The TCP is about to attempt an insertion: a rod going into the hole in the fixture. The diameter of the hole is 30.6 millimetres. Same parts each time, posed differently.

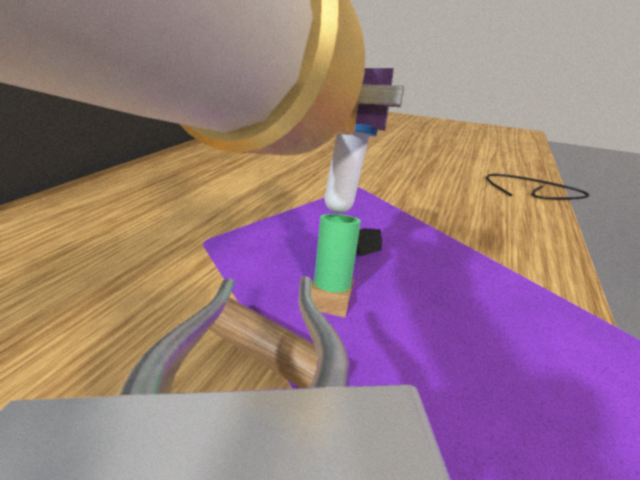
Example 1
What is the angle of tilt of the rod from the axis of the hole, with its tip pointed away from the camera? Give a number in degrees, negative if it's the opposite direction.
1.1
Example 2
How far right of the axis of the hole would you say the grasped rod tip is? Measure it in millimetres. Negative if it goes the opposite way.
-4
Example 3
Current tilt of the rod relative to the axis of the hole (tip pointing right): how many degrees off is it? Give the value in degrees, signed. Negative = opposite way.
-5.1
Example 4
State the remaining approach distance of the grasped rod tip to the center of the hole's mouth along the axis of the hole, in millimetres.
4 mm

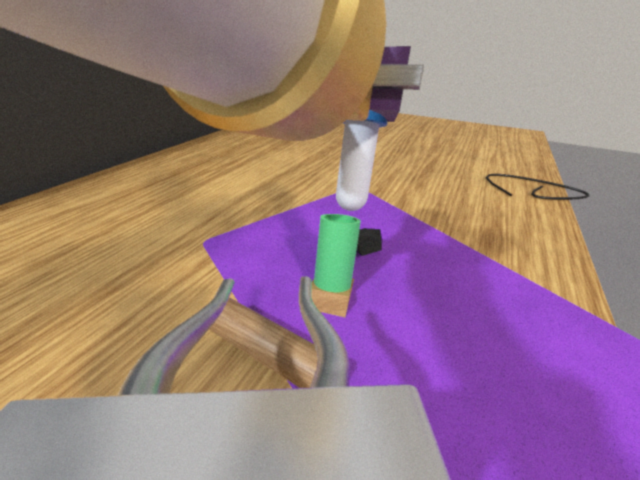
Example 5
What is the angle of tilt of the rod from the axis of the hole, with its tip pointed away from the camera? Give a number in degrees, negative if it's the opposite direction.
-2.0
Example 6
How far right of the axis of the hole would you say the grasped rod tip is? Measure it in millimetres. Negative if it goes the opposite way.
7
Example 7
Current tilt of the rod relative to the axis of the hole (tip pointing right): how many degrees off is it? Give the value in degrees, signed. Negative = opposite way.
-0.5
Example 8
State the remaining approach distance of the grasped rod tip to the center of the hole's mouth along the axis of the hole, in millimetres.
10 mm

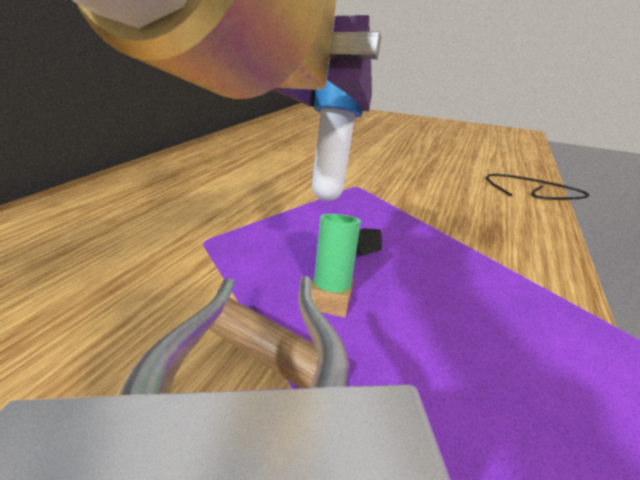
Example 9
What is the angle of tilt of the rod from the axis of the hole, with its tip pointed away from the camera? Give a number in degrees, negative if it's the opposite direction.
-2.5
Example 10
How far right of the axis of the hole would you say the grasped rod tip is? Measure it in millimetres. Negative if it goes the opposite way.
-15
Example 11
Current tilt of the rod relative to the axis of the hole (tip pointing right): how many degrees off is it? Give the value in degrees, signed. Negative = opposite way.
-1.8
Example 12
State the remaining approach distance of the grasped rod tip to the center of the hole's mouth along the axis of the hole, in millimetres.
16 mm

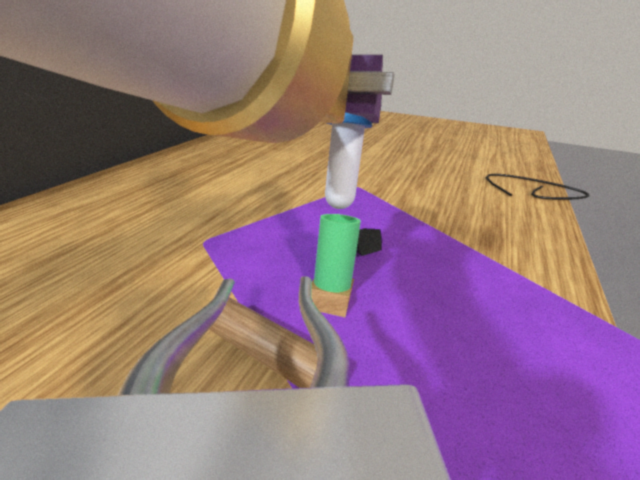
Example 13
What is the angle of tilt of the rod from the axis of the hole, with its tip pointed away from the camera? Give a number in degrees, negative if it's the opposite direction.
0.0
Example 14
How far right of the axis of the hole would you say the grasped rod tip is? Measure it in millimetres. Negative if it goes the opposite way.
-3
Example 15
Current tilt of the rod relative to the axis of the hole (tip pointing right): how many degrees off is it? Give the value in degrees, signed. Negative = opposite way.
0.0
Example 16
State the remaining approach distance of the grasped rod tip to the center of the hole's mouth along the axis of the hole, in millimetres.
9 mm
